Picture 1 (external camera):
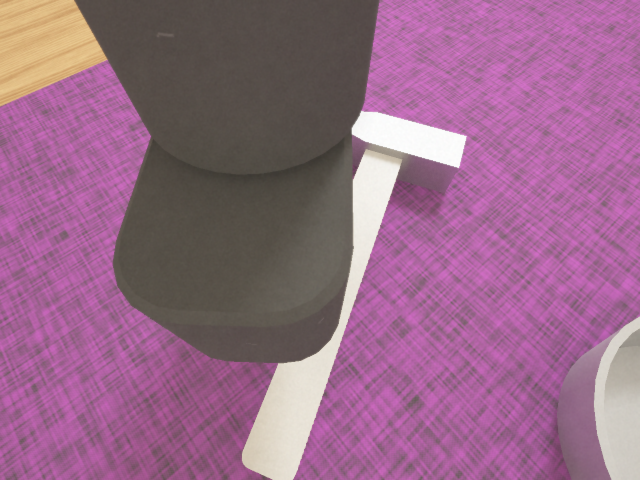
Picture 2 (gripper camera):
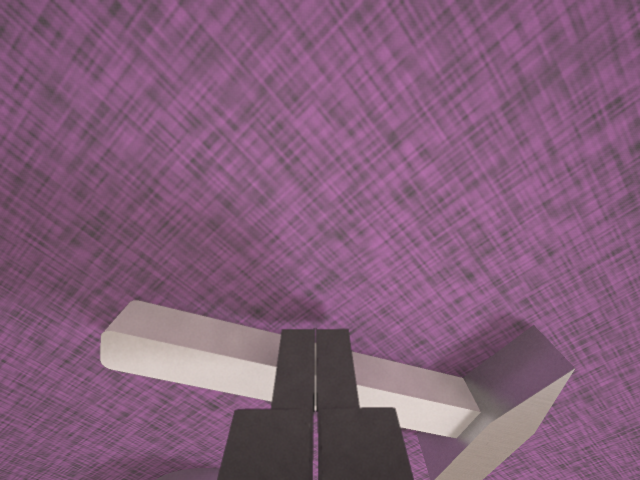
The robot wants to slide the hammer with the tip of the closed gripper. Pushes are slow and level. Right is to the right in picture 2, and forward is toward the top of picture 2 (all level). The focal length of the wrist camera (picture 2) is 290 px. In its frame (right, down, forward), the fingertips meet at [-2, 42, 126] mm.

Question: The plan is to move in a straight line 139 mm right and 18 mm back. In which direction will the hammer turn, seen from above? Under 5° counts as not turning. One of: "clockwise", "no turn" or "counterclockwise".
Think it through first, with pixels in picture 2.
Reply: The push goes from [315, 337] to [612, 362].
In picture 2, it goes mostly right.
The center of mass is at [462, 416].
The push's line passes above the center of mass.
Pushing right, above the center of mass, turns it clockwise.
Answer: clockwise
